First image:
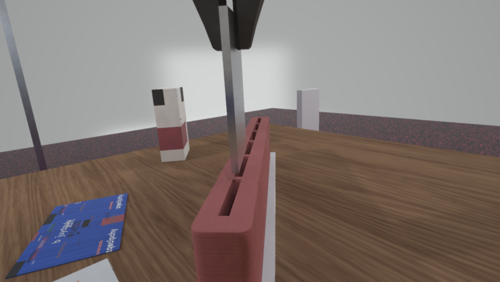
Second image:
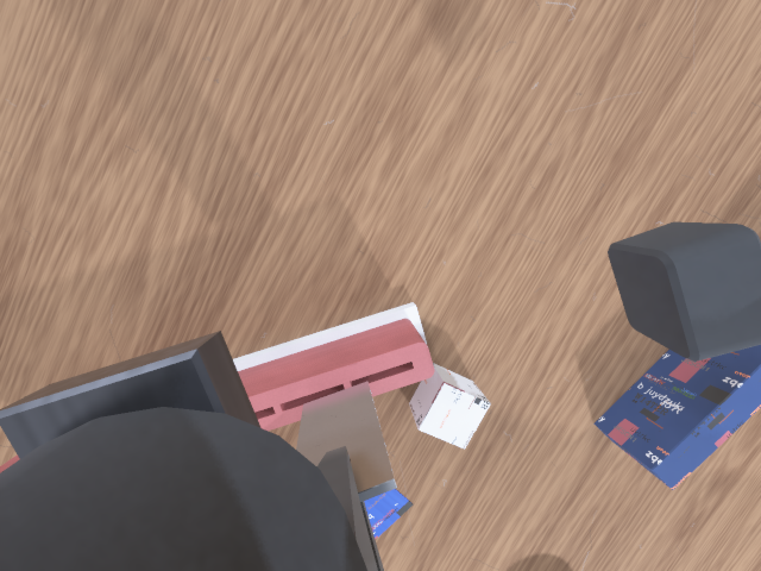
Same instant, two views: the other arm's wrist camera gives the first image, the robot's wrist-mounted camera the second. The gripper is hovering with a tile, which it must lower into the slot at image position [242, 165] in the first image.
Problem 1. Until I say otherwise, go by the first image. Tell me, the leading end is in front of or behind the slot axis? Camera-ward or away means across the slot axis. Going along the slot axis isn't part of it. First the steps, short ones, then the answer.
The first image: leading end at [239, 159], slot at [242, 165]
The second image: leading end at [336, 395], slot at [312, 397]
Let g be the gap along the axis, d the offset away from the first image's camera, and s the offset to the right in the first image
s ≈ -1.0 mm
In the first image it looks 2.7 mm out along the axis: 0.94 g + 0.33 d = 2.7
In the second image it looks 10.4 mm across the axis (right is positive): -0.78 d - 0.63 s = 10.4
Solving: g = 7.3 mm, d = -12.5 mm
Answer: In front
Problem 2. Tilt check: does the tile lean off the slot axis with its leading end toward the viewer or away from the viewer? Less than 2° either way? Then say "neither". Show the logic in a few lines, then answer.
If it were straight, the tile would be seen about 72° from end-on
It's seen about 68° from end-on
Its rear end leans 72 - 68 = 4° toward the viewer, so its leading end points away from the viewer
Answer: Away
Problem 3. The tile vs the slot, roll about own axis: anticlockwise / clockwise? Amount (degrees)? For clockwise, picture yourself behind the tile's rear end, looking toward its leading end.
0°
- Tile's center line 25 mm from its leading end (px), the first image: [236, 105]
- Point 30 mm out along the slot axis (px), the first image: [238, 107]
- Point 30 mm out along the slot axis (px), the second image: [303, 437]
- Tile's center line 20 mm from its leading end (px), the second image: [338, 419]
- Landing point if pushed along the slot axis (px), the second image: [337, 387]
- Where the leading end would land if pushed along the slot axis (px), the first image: [240, 174]
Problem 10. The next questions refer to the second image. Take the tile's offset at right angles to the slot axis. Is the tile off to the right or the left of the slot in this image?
The right
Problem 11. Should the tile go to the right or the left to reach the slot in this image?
The left
